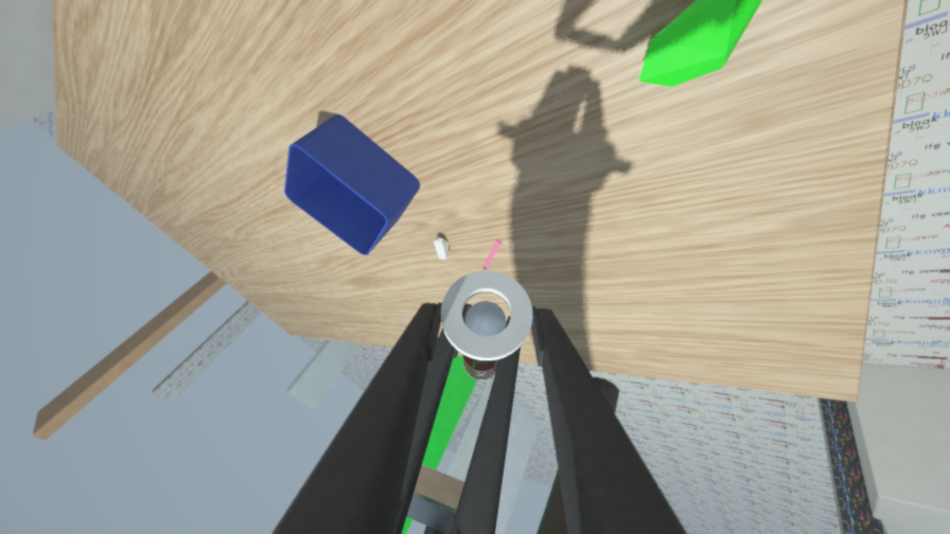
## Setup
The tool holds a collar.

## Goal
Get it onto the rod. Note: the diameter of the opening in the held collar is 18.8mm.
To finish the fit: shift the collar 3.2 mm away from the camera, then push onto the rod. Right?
Yes. It's already straight, so go ahead.
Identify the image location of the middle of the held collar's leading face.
(486, 315)
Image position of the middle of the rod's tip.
(485, 320)
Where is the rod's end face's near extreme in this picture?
(483, 340)
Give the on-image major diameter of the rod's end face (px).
41 px
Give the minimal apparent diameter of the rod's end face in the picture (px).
39 px
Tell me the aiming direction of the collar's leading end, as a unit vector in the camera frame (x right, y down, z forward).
[0.00, 0.44, 0.90]
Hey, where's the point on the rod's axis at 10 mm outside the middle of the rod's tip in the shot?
(486, 312)
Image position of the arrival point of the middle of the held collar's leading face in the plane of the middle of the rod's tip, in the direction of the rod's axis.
(485, 327)
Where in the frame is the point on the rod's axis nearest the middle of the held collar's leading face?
(487, 307)
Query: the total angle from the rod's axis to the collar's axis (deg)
0°
